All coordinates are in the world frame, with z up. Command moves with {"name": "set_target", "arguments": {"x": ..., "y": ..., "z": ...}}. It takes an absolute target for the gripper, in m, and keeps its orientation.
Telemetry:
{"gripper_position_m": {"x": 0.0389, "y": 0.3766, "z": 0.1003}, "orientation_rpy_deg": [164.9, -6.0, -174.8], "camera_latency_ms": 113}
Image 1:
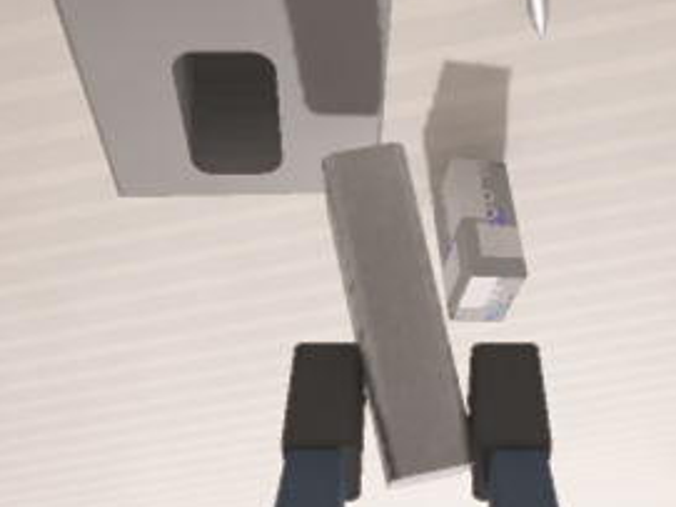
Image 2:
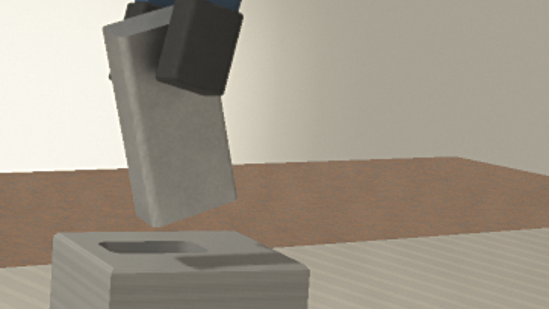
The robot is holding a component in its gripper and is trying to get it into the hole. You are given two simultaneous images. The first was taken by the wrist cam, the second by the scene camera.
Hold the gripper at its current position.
{"name": "set_target", "arguments": {"x": 0.0389, "y": 0.3766, "z": 0.1003}}
